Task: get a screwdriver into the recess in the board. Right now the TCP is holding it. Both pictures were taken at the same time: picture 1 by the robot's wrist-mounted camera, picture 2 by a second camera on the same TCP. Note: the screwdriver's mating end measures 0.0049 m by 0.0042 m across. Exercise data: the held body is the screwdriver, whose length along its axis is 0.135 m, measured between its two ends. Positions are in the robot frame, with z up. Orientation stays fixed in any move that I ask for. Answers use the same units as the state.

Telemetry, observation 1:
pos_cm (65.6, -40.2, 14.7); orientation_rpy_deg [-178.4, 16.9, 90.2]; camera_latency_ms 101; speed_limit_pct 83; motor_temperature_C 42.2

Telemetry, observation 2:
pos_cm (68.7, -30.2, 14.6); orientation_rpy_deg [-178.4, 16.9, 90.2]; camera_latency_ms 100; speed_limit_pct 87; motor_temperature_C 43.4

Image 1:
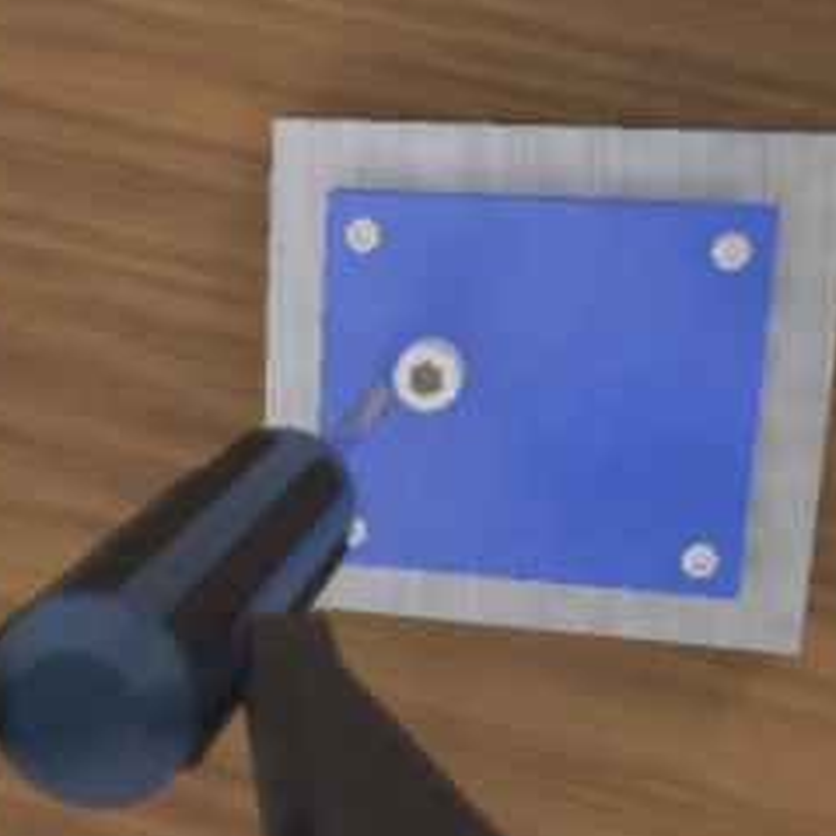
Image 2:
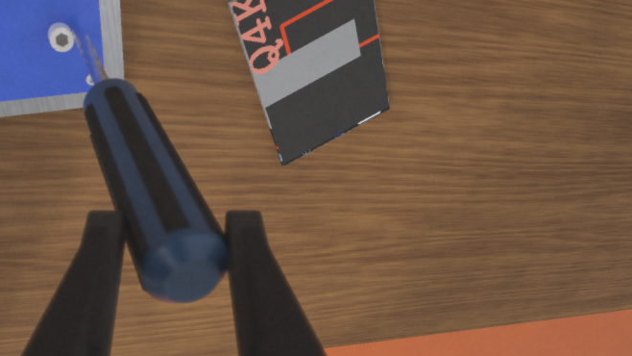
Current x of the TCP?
68.7
